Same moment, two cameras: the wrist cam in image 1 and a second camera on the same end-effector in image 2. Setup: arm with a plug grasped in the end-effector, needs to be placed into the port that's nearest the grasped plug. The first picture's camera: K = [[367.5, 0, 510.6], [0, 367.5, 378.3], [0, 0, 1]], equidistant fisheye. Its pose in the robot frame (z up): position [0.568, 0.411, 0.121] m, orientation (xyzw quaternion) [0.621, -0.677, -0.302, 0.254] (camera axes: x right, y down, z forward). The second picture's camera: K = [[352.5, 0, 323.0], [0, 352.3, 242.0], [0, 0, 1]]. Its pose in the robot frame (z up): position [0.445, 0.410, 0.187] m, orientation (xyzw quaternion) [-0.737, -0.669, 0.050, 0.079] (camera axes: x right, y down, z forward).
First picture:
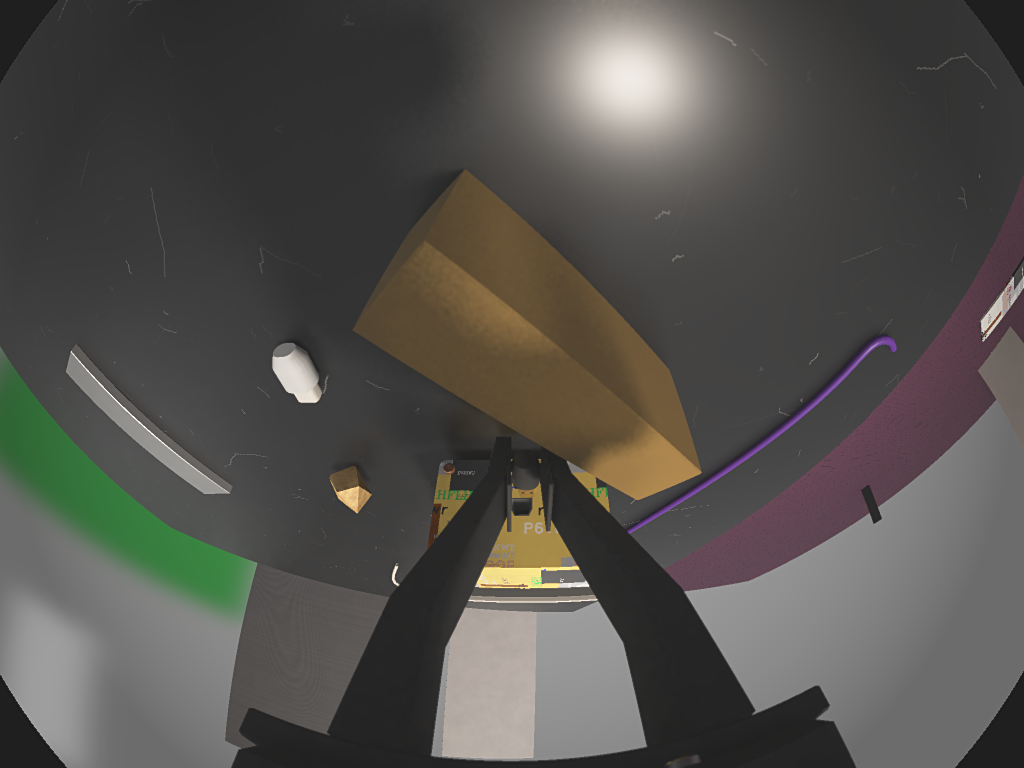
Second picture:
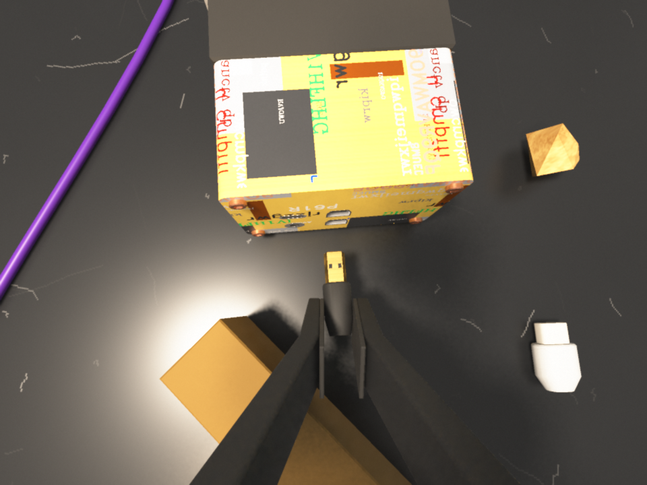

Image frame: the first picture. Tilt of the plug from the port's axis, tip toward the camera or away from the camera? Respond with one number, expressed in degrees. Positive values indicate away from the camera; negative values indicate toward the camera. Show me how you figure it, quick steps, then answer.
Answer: Tip at (527, 489)
30 mm back along its center line: (525, 460)
If it were straight, that would be at (523, 452)
The difference has a component of 7.7 px toward the camera
At about 2.36 px/mm, that's 7.7 / 2.36 = 3.3 mm
Its rear end leans asin(3.3 / 30) = 6° that way, so its tip points away from the camera
Final answer: 6

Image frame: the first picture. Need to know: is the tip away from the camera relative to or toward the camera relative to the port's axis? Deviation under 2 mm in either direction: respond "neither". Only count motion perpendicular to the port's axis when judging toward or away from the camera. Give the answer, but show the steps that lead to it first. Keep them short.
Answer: The first picture: tip at (527, 489), port at (521, 506)
The second picture: tip at (333, 253), port at (338, 213)
Let g be the gap along the axis, d the offset away from the first picture's camera, and s the offset to the right in the first picture
s ≈ 3.5 mm
In the first picture it looks 7.2 mm out along the axis: 0.4 g + 0.91 d - 0.02 s = 7.2
In the second picture it looks 15.5 mm out along the axis: 0.97 g + 0.26 d + 0.01 s = 15.5
Solving: g = 15.6 mm, d = 1.1 mm
Final answer: neither

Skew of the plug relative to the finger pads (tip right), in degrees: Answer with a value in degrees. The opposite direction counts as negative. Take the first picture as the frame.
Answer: 4
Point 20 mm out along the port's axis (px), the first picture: (518, 487)
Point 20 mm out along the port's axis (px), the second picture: (343, 263)
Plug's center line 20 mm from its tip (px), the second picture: (337, 305)
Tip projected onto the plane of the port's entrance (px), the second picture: (330, 215)
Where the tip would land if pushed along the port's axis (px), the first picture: (529, 503)

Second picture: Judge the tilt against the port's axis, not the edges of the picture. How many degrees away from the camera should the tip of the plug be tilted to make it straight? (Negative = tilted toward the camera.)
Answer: -6°

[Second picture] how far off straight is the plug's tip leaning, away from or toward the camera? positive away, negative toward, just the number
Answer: +6°

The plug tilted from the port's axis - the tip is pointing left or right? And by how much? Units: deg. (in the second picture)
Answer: 1° right

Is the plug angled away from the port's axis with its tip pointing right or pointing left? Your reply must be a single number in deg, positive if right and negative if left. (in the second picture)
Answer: 1
